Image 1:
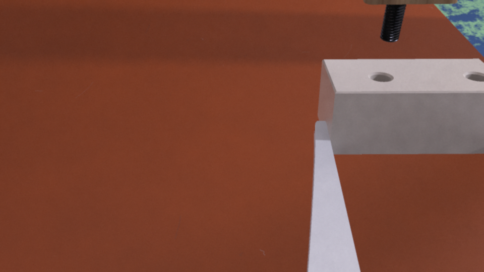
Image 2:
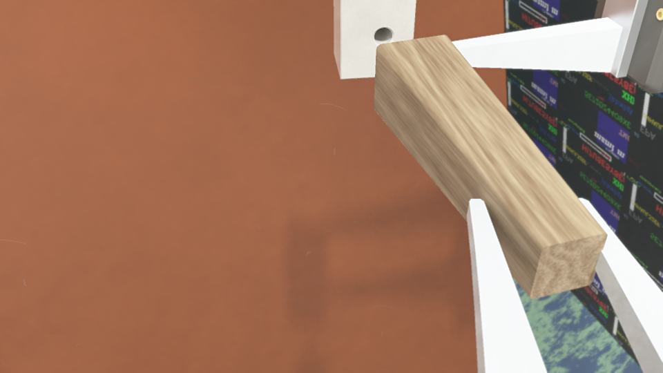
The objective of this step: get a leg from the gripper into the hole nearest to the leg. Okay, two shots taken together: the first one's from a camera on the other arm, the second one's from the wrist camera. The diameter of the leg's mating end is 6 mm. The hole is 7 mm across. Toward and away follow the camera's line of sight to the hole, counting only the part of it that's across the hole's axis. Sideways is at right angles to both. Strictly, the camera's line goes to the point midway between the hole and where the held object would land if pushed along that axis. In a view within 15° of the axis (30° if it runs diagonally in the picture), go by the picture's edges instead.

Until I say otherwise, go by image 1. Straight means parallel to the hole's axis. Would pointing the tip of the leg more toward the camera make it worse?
No
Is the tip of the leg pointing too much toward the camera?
No
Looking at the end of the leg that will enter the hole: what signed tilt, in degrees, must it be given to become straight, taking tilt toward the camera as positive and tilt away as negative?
10°
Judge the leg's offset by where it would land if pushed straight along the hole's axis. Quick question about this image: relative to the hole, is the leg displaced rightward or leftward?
It's displaced rightward.
